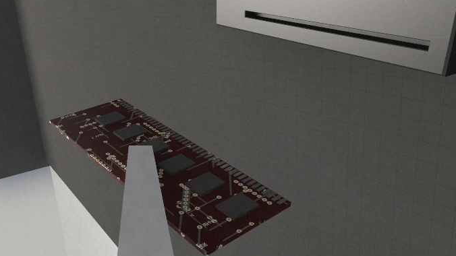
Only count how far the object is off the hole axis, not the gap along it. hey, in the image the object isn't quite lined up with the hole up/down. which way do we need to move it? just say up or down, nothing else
up

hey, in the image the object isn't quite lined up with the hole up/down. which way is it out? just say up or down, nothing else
down

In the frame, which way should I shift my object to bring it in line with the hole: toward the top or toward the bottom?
top

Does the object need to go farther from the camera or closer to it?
Closer to the camera, by 7.0 mm.

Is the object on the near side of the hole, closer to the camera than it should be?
No

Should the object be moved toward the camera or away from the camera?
toward the camera

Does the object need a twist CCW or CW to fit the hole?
It needs a 7° twist CCW.

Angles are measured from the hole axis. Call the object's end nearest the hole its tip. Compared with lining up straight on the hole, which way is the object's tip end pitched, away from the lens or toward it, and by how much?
Away from the lens, 9°

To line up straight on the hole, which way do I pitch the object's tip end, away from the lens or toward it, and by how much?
Toward the lens, 9°

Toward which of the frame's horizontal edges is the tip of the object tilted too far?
Toward the top edge
